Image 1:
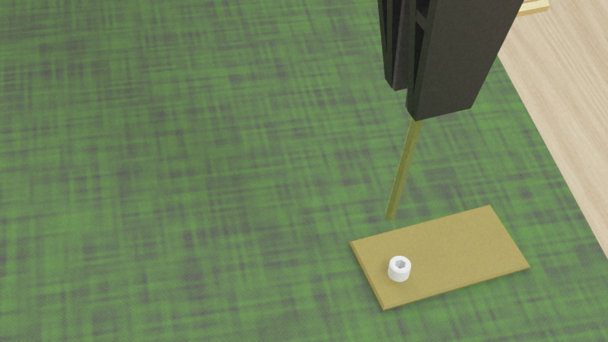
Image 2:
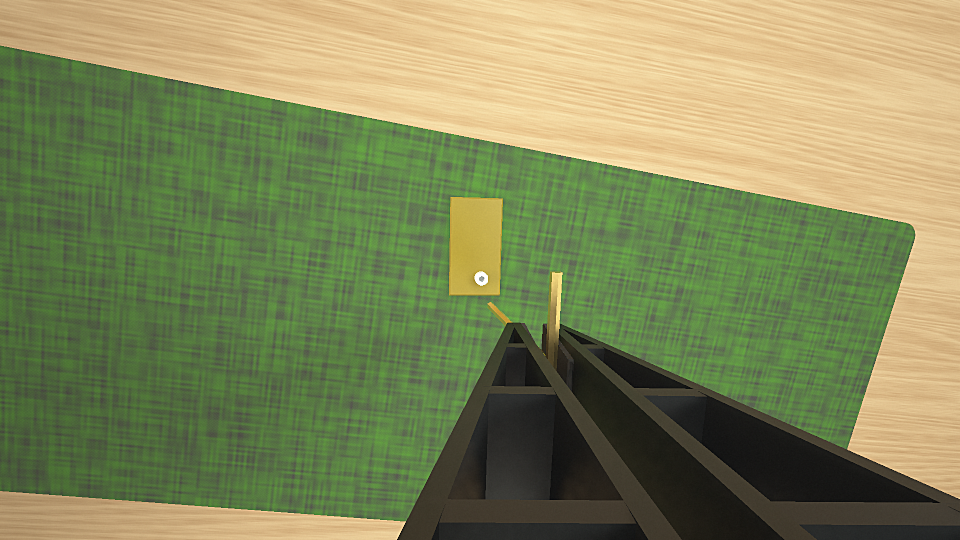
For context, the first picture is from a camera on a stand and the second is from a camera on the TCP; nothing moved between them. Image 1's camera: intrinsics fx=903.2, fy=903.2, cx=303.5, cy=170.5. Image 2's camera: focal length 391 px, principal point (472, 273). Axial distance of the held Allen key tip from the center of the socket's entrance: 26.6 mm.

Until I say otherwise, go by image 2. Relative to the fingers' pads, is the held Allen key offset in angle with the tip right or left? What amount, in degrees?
left, 9°
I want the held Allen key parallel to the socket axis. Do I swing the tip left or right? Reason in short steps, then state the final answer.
Tip at (490, 305)
20 mm back along its center line: (501, 316)
If it were straight, that would be at (497, 316)
The difference has a component of 4.0 px right
At about 2.43 px/mm, that's 4.0 / 2.43 = 1.6 mm
Its rear end leans asin(1.6 / 20) = 5° that way, so its tip points left
Answer: right
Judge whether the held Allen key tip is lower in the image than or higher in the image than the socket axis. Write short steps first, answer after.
Tip at (490, 305), socket at (481, 279)
Gap along the axis ≈ 26.6 mm
Pushed straight in, it lands at (483, 293)
Its miss has a component of 14.4 px toward the bottom of the picture
Scale that way ≈ 1.88 px/mm
Offset = 14.4 / 1.88 = 7.7 mm
Answer: lower
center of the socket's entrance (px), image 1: (400, 263)
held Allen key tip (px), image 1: (389, 216)
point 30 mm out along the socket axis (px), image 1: (414, 200)
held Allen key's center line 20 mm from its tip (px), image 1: (401, 174)
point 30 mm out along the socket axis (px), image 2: (489, 290)
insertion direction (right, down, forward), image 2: [-0.10, -0.15, 0.98]
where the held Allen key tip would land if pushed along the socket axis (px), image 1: (379, 272)
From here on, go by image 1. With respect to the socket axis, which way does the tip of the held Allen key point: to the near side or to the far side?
far side
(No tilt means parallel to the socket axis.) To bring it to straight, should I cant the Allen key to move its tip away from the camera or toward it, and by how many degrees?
Tip toward the camera, 4°
